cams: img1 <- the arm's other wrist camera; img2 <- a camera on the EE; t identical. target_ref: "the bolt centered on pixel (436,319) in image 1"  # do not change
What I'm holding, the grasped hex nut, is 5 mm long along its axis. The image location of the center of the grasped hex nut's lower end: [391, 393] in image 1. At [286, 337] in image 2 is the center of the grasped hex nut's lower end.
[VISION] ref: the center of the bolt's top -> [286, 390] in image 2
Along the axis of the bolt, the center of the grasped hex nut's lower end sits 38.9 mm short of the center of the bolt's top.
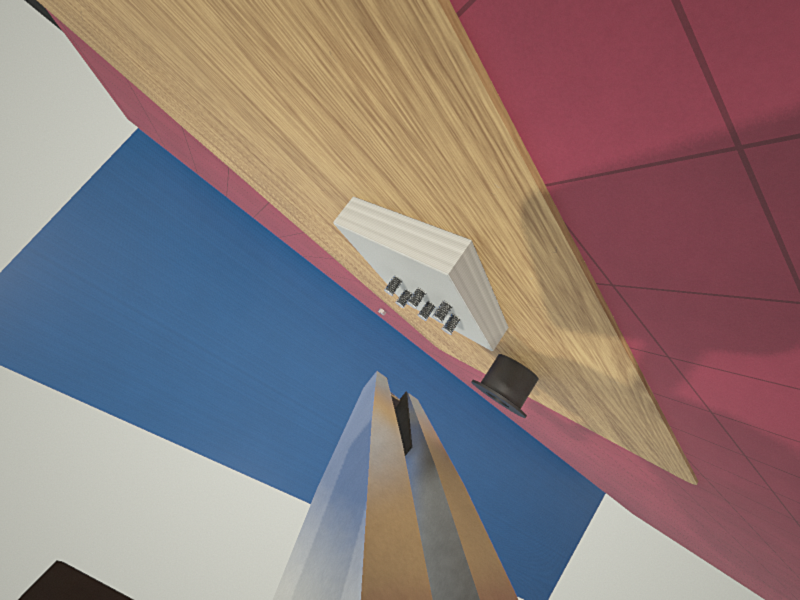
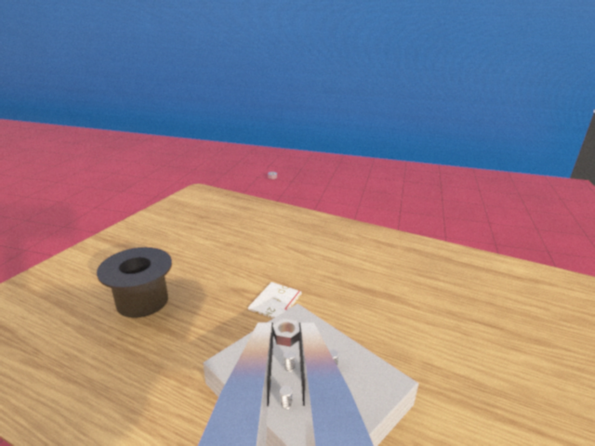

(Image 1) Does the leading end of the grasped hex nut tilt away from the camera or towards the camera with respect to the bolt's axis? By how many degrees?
towards, 1°
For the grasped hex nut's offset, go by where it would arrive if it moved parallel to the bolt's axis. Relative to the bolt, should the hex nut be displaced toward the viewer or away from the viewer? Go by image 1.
Away from the viewer
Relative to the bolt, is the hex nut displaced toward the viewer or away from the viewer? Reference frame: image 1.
Toward the viewer
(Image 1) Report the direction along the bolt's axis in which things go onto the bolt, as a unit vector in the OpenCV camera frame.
[0.57, -0.80, 0.17]
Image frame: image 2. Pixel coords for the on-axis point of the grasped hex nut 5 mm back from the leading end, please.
[286, 328]
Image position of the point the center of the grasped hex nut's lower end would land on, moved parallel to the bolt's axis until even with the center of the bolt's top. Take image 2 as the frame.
[286, 403]
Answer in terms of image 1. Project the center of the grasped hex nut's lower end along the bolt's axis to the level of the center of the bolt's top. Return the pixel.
[441, 320]
